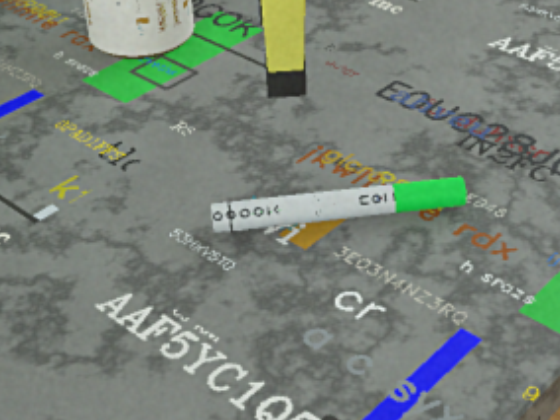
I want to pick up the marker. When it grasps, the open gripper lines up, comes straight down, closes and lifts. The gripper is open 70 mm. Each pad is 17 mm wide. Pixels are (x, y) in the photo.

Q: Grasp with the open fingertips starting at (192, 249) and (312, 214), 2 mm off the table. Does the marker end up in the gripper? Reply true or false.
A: false
